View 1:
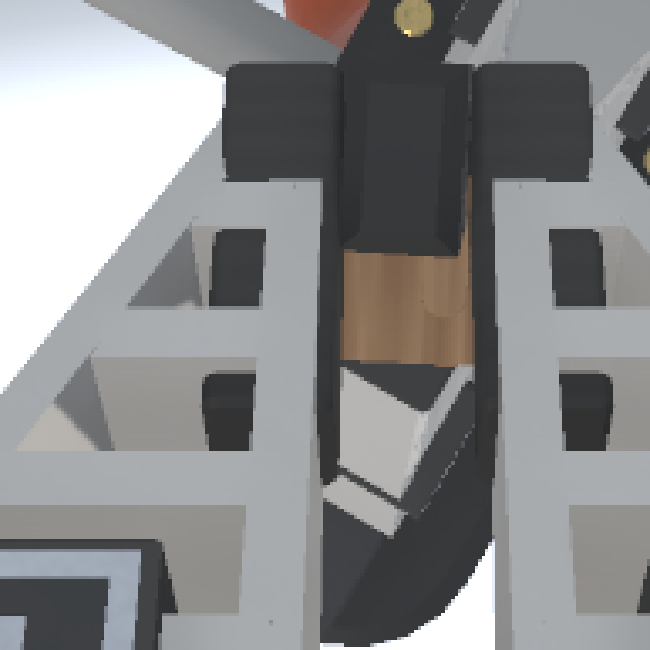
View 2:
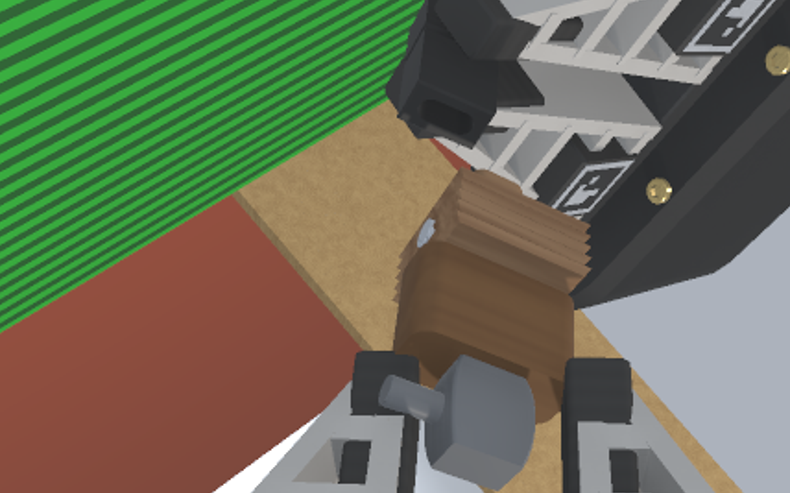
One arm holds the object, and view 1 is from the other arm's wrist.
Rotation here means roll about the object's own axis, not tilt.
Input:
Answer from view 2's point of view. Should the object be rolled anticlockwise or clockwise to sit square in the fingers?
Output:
Anticlockwise

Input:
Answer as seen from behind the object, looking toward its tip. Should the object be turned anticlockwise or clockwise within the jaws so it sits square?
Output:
Anticlockwise
